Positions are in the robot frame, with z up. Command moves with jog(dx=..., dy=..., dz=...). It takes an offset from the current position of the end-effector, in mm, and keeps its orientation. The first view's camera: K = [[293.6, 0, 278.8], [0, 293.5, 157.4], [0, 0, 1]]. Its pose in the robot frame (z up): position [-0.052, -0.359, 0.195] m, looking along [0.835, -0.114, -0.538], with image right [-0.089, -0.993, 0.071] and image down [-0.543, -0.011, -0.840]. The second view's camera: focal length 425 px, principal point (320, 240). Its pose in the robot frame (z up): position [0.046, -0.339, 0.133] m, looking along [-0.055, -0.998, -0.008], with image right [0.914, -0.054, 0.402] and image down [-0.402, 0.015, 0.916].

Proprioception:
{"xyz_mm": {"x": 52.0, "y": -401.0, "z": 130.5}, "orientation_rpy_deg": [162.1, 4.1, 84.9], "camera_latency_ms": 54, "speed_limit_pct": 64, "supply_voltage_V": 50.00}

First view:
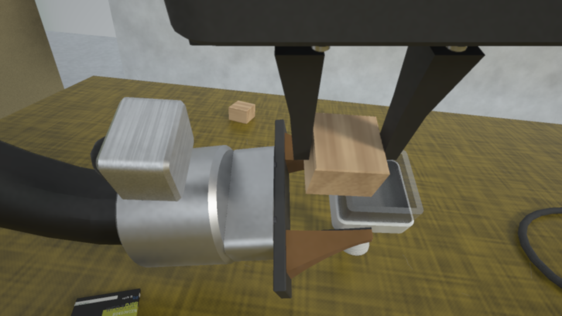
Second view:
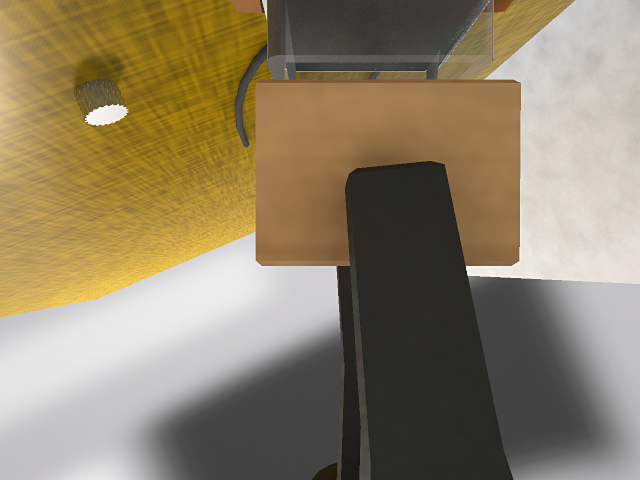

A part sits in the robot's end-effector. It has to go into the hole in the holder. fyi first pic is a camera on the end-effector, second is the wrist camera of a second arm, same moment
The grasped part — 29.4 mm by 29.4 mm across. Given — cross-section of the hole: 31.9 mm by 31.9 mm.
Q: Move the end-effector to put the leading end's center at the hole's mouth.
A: jog(dx=5.8, dy=-26.6, dz=-10.3)
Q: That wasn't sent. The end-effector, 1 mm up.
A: jog(dx=0.0, dy=0.0, dz=1.0)
